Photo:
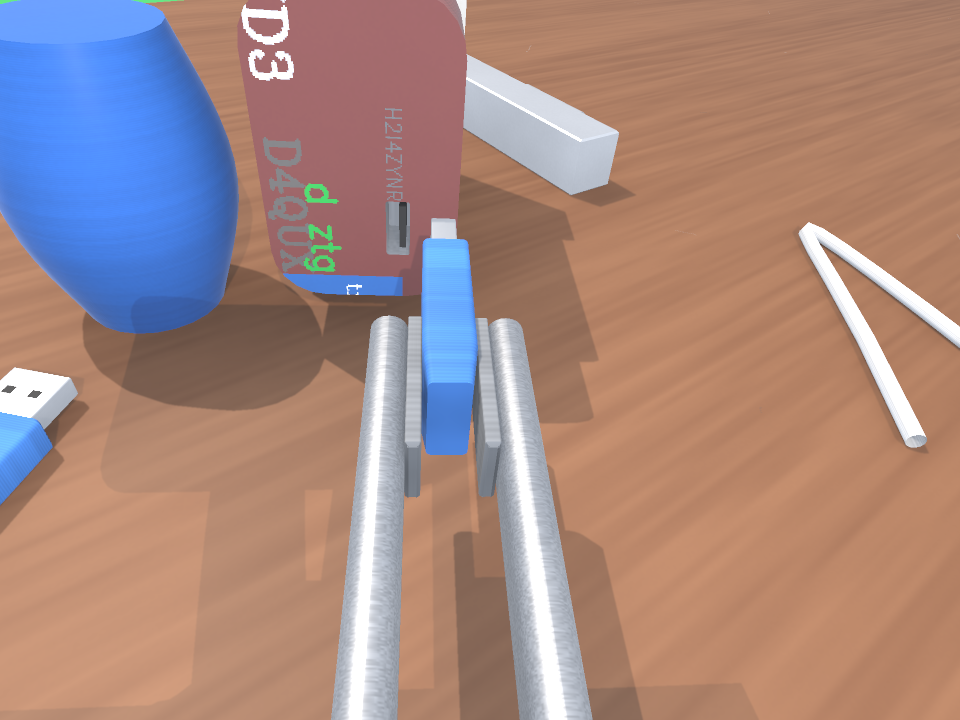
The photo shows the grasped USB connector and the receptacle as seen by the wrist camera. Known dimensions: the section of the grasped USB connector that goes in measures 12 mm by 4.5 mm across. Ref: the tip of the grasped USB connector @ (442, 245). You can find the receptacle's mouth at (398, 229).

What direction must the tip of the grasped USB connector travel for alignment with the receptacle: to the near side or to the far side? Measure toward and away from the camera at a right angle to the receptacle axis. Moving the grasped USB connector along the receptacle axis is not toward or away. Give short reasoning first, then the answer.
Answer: Tip at (442, 245), receptacle at (398, 229)
Gap along the axis ≈ 11.6 mm
Pushed straight in, it lands at (441, 215)
Its miss has a component of 15.2 px to the near side
Scale that way ≈ 4.33 px/mm
Offset = 15.2 / 4.33 = 3.5 mm
Answer: far side
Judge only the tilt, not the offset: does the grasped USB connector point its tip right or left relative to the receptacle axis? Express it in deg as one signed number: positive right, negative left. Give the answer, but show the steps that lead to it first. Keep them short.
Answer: Tip at (442, 245)
30 mm back along its center line: (446, 349)
If it were straight, that would be at (445, 349)
The difference has a component of 0.1 px right
At about 6.45 px/mm, that's 0.1 / 6.45 = 0.0 mm
Its tail end leans asin(0.0 / 30) = 0° that way
Answer: 0
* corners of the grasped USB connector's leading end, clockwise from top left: (431, 217), (455, 218), (452, 272), (429, 271)
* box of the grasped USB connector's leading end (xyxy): [429, 217, 455, 272]
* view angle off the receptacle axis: 30 deg
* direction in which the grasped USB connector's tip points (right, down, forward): [-0.06, -0.67, 0.74]
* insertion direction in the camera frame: [-0.06, -0.67, 0.74]
